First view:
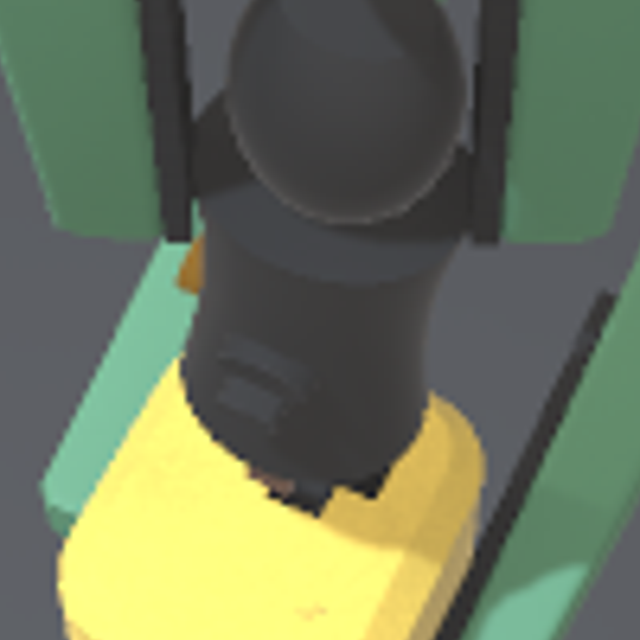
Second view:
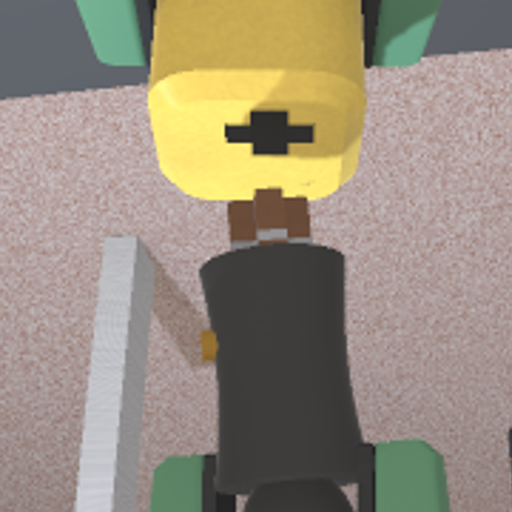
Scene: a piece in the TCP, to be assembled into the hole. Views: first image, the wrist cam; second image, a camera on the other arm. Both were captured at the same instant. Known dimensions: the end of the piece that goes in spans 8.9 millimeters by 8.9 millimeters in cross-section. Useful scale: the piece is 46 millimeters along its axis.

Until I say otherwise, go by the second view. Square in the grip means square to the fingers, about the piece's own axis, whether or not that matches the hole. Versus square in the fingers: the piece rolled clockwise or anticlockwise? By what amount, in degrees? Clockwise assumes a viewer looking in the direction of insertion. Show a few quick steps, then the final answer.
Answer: Across its tip, its midline runs from (229, 206) to (304, 201)
Square in the fingers, that would run from (232, 212) to (301, 195)
So it's rolled about 25° clockwise
Answer: 25 degrees clockwise

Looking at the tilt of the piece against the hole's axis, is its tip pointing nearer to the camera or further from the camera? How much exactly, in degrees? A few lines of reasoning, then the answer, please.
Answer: If it were straight, the piece would be seen about 63° from end-on
It's seen about 66° from end-on
Its back end leans 66 - 63 = 3° further from the camera, so its tip points nearer to the camera
Answer: 3 degrees nearer

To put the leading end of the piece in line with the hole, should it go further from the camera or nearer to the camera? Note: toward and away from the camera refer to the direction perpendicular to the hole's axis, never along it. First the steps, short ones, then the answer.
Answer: The second view: tip at (266, 204), hole at (269, 133)
The first view: tip at (296, 437), hole at (321, 451)
Let g be the gap along the axis, d the offset away from the second view's camera, and s the offset to the right in the second view
s ≈ -0.3 mm
In the second view it looks 7.9 mm out along the axis: 0.86 g + 0.51 d = 7.9
In the first view it looks 0.9 mm out along the axis: 0.53 g - 0.78 d - 0.34 s = 0.9
Solving: g = 7.0 mm, d = 3.7 mm
Answer: Nearer

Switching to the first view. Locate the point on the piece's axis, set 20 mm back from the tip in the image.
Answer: (318, 279)

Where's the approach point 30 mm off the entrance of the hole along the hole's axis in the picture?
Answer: (326, 182)

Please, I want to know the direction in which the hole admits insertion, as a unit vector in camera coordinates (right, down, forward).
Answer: [0.00, 0.55, 0.84]

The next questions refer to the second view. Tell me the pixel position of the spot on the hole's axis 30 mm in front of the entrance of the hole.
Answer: (267, 393)

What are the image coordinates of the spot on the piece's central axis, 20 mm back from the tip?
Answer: (283, 377)

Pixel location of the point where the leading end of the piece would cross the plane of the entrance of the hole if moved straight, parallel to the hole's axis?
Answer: (267, 149)

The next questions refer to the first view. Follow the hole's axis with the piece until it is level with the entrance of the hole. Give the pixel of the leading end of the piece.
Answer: (296, 491)
